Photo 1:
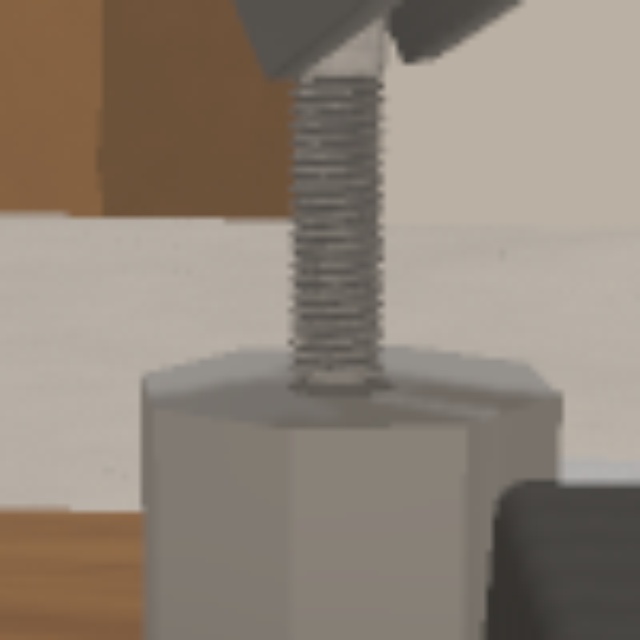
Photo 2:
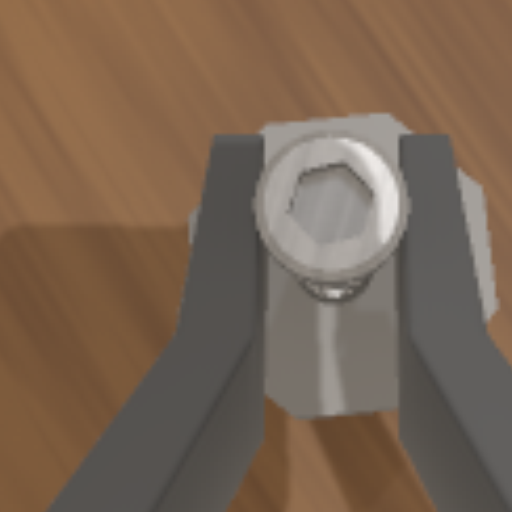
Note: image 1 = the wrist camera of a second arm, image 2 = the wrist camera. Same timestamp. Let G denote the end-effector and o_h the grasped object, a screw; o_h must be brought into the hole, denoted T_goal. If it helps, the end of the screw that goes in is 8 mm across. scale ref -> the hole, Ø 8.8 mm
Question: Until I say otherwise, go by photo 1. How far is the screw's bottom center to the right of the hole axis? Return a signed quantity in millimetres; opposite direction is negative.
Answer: -0.3
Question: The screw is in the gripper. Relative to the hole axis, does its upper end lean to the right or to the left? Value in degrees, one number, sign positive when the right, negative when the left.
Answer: 0
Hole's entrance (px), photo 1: [339, 386]
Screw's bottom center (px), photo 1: [336, 374]
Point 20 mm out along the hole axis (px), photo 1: [340, 146]
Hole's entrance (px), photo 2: [334, 265]
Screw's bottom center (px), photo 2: [331, 262]
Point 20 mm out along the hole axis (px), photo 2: [334, 244]
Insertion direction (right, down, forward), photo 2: [0.00, 0.31, 0.95]
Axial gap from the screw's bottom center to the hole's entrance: 1.0 mm
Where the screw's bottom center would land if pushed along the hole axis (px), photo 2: [331, 263]
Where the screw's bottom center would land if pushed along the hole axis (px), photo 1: [335, 386]
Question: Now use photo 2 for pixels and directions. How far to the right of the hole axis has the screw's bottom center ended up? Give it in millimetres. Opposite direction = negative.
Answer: -0.3
